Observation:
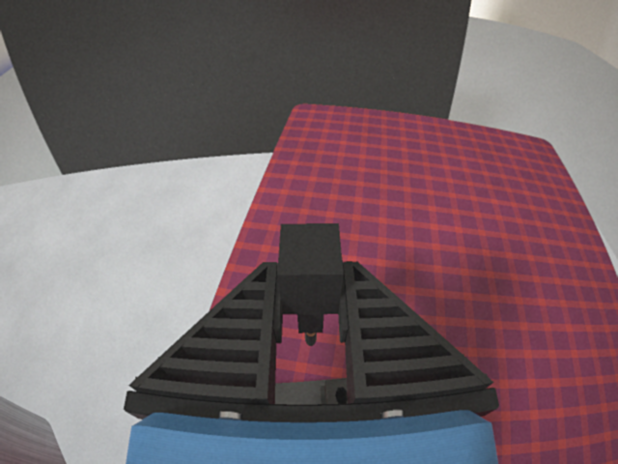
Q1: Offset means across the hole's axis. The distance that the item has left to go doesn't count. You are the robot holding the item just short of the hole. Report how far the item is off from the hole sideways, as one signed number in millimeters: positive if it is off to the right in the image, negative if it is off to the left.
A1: -15.0 mm

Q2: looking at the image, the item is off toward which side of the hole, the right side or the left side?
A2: the left side

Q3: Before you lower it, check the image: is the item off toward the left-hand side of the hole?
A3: Yes

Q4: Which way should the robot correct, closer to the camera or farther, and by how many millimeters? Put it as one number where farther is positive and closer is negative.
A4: -14.7 mm

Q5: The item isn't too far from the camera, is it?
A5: Yes, it is.
